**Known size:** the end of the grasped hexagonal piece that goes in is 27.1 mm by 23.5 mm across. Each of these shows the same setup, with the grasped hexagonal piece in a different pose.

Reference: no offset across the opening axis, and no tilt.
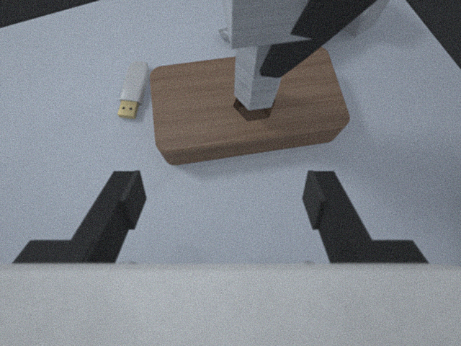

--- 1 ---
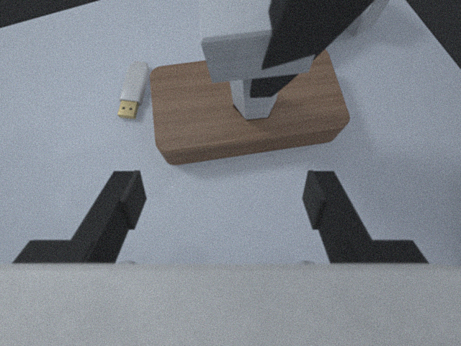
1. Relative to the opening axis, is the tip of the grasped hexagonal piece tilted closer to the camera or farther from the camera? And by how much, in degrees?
farther, 7°
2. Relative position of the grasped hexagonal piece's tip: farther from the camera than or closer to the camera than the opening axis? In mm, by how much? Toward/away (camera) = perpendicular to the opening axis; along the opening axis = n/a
closer, 2 mm

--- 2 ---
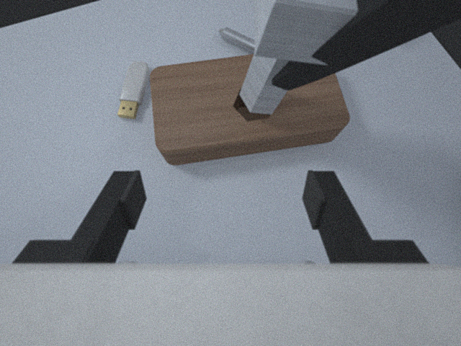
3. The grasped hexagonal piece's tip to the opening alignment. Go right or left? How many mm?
left, 3 mm
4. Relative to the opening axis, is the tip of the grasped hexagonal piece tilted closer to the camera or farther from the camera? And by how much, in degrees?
farther, 1°
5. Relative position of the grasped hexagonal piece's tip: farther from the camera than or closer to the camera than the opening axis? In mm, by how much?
farther, 1 mm

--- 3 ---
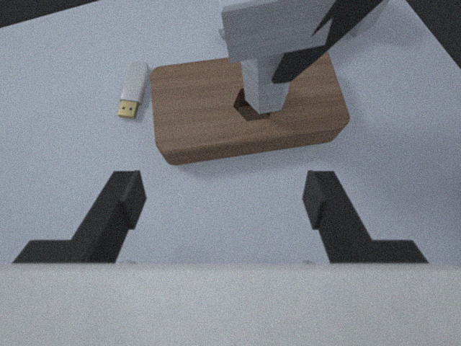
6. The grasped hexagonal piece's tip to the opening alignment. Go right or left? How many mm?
left, 7 mm
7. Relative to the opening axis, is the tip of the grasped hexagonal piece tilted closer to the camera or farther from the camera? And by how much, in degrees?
farther, 2°
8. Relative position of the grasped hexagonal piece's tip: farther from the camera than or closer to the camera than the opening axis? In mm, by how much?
farther, 3 mm

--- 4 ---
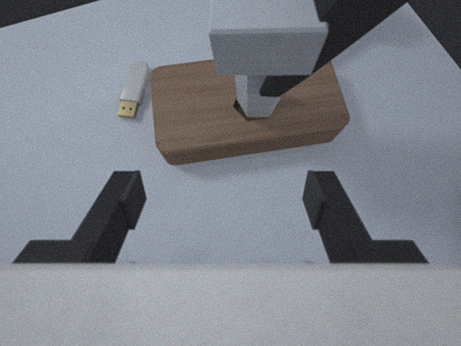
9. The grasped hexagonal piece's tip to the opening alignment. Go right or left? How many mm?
left, 2 mm
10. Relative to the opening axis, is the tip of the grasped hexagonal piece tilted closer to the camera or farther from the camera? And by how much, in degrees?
farther, 7°
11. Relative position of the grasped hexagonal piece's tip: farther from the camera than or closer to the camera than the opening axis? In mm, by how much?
farther, 1 mm

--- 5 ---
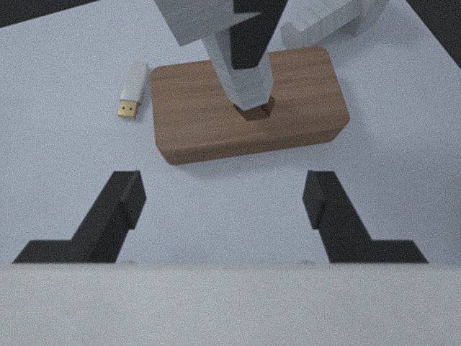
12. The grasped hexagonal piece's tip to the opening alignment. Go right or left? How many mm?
right, 3 mm
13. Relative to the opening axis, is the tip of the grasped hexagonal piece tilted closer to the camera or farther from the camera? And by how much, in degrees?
closer, 1°
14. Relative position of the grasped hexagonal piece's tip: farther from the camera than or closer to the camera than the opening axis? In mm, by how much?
closer, 5 mm

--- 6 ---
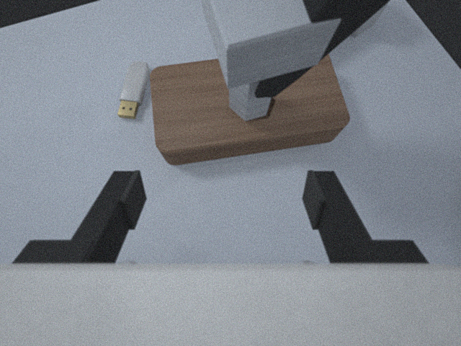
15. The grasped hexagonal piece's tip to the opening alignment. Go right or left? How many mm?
right, 3 mm
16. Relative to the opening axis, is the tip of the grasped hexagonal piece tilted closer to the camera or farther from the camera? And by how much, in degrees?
farther, 6°
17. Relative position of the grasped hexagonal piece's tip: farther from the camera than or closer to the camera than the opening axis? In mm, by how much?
closer, 2 mm

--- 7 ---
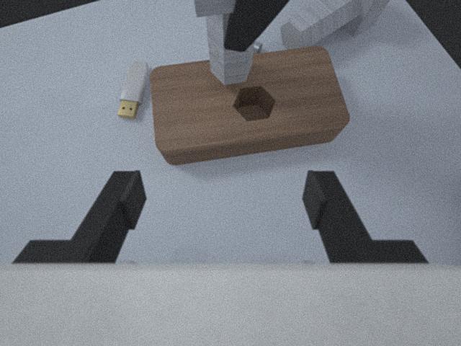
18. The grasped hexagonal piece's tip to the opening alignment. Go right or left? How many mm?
right, 17 mm
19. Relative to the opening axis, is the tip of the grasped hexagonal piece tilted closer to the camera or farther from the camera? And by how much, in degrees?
0°
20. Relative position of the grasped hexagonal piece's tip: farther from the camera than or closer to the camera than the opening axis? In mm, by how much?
farther, 20 mm
